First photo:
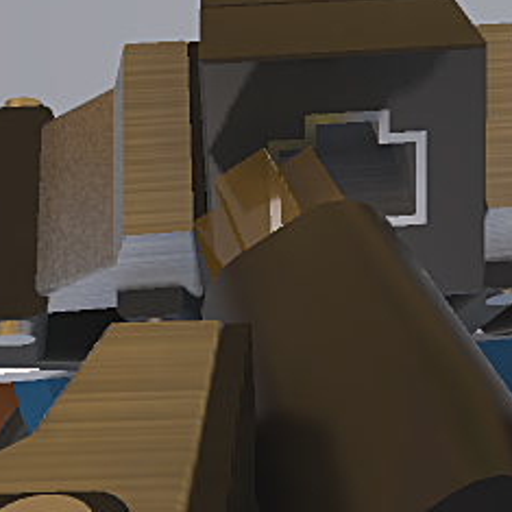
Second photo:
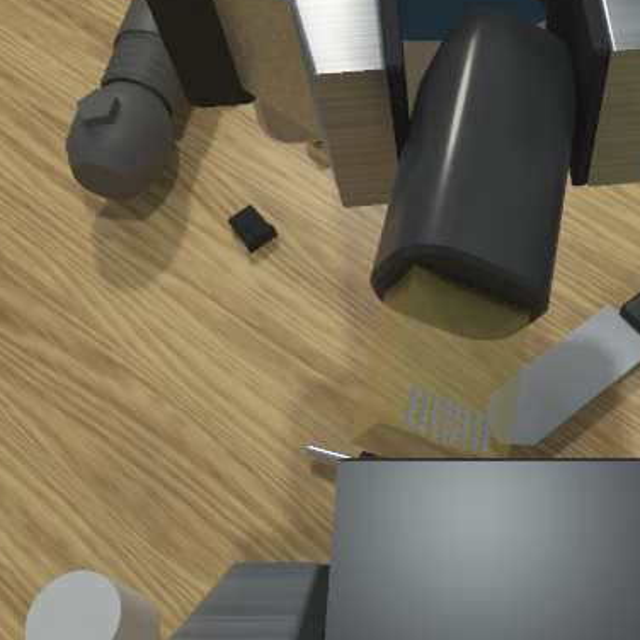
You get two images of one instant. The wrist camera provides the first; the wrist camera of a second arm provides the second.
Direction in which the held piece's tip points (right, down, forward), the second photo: [-0.16, 0.88, -0.45]
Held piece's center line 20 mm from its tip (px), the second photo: [466, 253]
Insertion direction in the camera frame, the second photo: [0.00, 0.89, -0.46]
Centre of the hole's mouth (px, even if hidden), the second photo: [513, 506]

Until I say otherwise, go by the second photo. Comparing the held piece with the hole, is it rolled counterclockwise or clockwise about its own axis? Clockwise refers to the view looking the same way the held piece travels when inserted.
Counterclockwise

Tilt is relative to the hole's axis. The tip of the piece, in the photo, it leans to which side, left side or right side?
left

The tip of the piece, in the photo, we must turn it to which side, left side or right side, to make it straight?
right
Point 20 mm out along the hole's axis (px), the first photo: [380, 299]
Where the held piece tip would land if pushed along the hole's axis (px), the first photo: [268, 190]
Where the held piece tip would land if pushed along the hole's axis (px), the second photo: [425, 505]
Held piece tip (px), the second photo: [426, 456]

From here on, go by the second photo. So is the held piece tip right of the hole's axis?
No

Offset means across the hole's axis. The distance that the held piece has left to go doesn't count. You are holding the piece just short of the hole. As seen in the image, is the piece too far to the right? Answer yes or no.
No
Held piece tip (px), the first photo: [270, 211]
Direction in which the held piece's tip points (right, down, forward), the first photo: [-0.28, -0.26, 0.92]
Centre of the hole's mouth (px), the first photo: [348, 182]
